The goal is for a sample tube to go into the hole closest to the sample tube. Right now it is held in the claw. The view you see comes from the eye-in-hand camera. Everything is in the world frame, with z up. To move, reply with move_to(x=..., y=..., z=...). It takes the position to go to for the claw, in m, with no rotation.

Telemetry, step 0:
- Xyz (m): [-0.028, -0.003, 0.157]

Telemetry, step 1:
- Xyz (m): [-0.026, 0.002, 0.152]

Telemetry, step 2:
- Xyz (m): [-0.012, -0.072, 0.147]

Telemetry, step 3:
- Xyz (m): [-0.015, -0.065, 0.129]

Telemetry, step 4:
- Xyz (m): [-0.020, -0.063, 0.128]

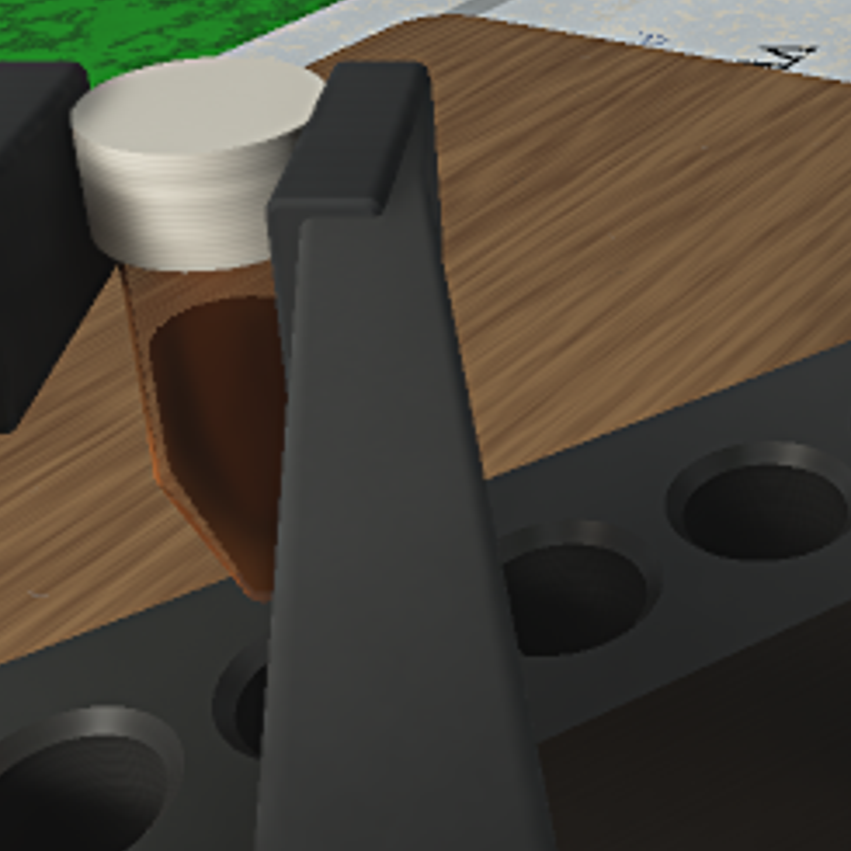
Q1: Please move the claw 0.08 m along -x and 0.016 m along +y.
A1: move_to(x=-0.100, y=-0.047, z=0.128)
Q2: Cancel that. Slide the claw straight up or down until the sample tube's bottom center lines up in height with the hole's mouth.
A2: move_to(x=-0.020, y=-0.063, z=0.116)
